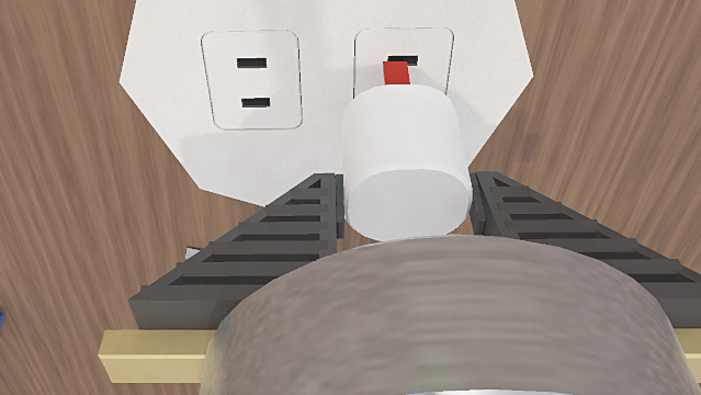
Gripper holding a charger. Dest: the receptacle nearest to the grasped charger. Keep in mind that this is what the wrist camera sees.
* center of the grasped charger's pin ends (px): (393, 82)
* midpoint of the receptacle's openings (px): (401, 81)
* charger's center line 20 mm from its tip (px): (398, 132)
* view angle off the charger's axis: 38 deg
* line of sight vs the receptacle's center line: 33 deg
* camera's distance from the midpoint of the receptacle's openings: 17.7 cm
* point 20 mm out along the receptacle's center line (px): (408, 125)
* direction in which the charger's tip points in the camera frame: [0.02, -0.73, 0.69]
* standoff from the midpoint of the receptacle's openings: 0.7 mm
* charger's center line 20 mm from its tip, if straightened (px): (399, 126)
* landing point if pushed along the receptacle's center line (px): (392, 80)
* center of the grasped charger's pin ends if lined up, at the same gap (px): (401, 82)
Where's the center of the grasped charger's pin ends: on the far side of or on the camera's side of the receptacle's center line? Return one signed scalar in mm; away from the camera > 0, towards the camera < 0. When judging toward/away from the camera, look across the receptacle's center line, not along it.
-0.6
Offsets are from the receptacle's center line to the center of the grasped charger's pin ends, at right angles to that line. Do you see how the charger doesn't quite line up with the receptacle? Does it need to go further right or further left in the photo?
It needs to go further right.
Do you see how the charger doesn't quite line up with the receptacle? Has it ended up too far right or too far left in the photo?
It's ended up too far left.
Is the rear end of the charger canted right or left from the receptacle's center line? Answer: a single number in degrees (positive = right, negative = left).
-1
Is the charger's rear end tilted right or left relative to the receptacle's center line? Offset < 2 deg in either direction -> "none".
none
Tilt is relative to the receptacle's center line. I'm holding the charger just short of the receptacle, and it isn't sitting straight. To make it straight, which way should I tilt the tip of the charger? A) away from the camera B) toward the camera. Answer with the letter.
A
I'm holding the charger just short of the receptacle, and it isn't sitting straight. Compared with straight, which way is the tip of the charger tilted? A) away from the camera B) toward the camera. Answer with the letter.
B
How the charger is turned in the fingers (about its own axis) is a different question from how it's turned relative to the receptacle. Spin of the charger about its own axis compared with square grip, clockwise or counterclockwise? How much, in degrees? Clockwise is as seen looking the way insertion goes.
0 deg
